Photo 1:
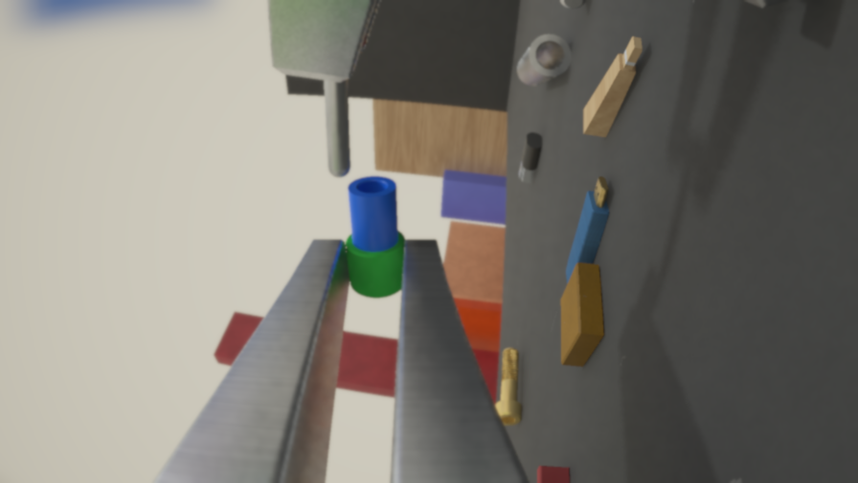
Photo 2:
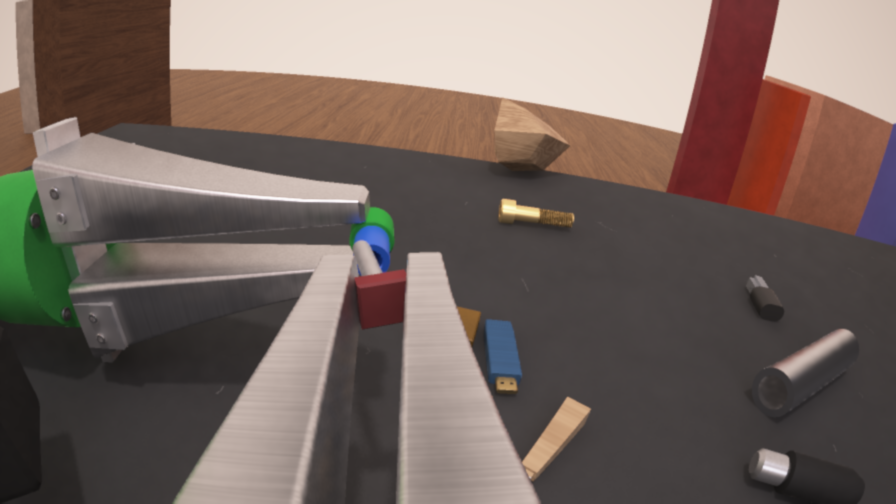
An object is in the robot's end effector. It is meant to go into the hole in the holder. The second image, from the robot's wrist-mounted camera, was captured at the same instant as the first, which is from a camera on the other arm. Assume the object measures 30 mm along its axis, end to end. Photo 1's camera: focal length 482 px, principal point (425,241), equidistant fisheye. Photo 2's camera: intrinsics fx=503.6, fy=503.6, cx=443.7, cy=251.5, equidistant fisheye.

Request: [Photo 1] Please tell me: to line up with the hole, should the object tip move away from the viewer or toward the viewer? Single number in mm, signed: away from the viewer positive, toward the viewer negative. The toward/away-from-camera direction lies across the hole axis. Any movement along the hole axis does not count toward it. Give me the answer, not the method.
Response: 1
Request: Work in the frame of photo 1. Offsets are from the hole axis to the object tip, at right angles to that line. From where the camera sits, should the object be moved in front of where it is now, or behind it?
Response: behind
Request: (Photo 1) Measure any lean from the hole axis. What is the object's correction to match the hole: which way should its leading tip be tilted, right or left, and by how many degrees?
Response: Right, 2 degrees
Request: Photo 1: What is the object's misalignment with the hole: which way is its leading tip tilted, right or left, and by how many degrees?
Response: Left, 2 degrees
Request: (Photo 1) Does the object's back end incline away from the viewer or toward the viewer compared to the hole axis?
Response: Away
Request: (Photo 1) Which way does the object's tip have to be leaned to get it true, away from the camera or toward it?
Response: Away
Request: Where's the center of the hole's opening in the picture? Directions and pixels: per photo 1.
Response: (372,186)
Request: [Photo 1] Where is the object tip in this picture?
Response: (339,177)
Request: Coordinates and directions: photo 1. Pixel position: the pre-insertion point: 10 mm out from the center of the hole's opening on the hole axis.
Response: (369,139)
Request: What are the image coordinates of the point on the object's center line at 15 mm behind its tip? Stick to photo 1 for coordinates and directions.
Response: (336,100)
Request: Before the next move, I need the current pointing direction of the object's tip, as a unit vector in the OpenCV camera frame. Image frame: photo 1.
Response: [0.00, 0.94, 0.35]
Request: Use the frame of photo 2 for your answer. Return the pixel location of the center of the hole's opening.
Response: (371,261)
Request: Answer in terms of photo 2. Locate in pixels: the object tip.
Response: (360,246)
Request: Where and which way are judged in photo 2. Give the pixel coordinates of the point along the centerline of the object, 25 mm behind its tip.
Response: (380,293)
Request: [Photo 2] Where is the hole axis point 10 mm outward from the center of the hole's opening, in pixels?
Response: (370,279)
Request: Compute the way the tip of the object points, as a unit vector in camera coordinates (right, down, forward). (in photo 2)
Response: [-0.31, -0.40, 0.86]
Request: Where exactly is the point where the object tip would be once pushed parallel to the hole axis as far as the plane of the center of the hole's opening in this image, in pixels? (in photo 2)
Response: (360,241)
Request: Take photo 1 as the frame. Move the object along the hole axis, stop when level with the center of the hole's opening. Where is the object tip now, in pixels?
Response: (341,191)
